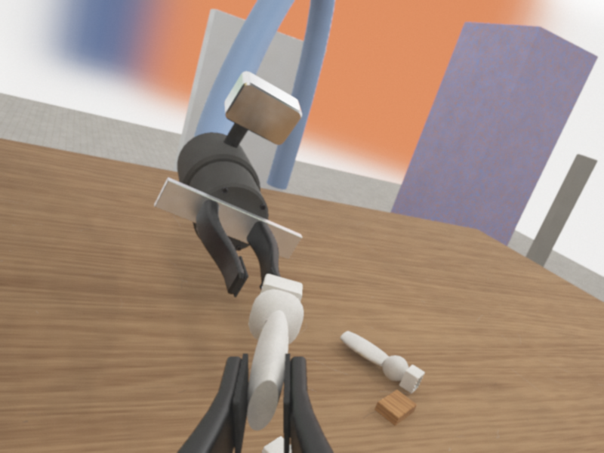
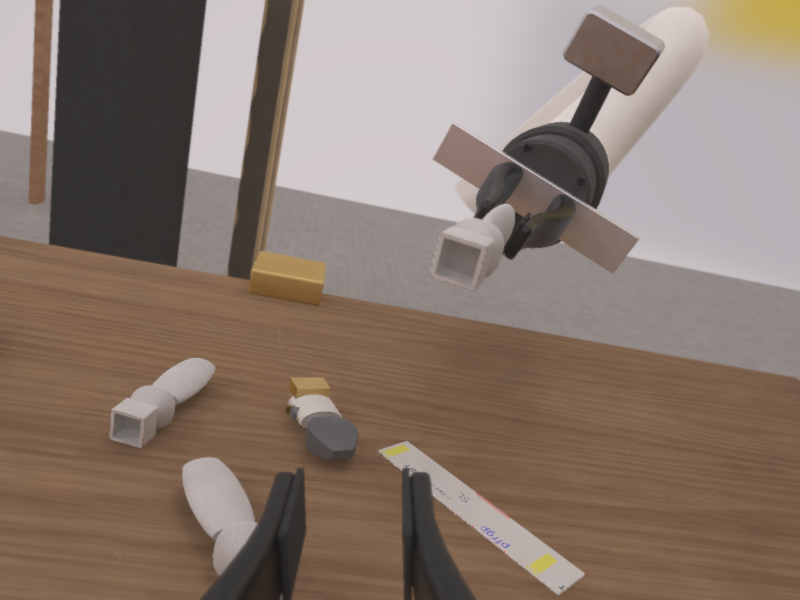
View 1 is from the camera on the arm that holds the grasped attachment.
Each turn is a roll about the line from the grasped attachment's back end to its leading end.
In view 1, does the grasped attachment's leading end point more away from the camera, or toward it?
Away
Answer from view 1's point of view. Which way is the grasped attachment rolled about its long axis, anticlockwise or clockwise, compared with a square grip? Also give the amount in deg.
Clockwise, 16°
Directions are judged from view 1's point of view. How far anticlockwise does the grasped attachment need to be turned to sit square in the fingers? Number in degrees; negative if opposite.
16
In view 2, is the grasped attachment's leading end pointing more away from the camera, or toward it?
Toward
